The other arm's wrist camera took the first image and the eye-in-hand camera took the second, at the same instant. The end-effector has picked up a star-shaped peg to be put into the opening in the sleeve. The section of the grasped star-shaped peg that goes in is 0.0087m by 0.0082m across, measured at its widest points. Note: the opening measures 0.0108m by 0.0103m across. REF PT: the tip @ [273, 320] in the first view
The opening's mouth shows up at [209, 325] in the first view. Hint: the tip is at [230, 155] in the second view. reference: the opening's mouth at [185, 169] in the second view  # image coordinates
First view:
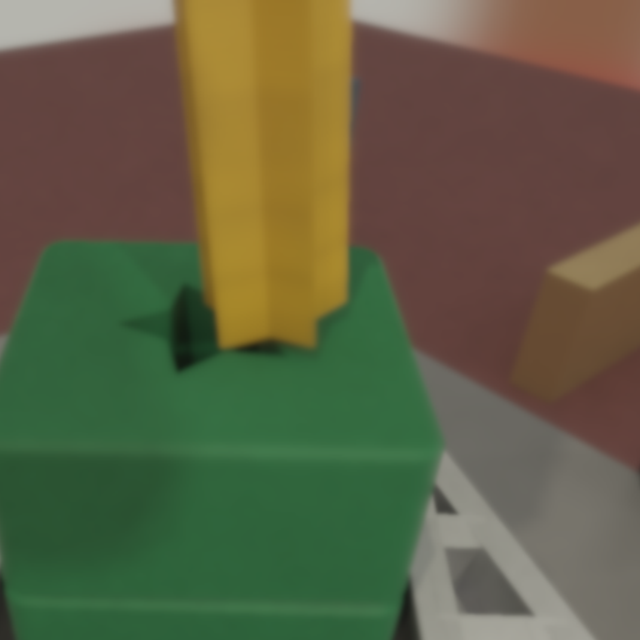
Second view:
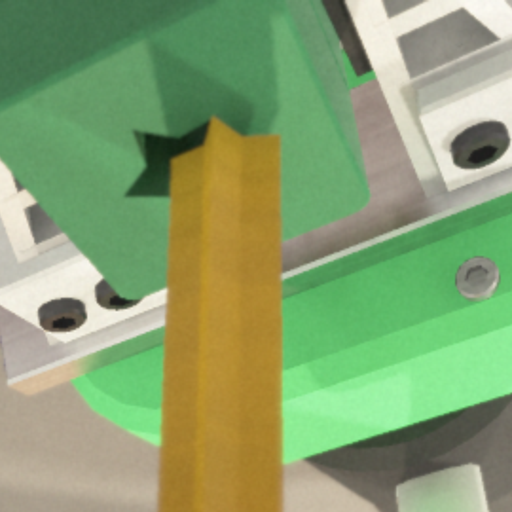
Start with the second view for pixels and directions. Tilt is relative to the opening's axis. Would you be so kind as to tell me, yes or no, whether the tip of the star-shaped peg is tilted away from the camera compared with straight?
No

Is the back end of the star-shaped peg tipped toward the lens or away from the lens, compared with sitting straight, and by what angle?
Away from the lens, 3°
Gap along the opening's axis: 1 mm
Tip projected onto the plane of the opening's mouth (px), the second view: [230, 150]
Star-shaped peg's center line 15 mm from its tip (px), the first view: [259, 52]
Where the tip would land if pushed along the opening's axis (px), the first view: [272, 327]

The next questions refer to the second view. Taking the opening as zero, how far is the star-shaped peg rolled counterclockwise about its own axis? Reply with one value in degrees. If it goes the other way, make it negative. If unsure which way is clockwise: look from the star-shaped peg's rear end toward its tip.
-26
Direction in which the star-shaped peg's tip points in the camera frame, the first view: [0.11, 0.76, 0.64]

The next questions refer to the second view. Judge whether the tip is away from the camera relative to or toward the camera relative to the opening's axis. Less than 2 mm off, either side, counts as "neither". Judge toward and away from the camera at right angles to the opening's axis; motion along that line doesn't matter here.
neither

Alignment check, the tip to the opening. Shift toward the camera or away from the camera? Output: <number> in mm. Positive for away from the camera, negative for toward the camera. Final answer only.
+1
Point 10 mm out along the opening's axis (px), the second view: [194, 266]
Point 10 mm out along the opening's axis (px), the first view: [213, 162]

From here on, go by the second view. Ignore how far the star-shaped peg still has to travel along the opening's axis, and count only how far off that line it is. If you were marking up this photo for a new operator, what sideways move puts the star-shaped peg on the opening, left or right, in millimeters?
Left, 4 mm
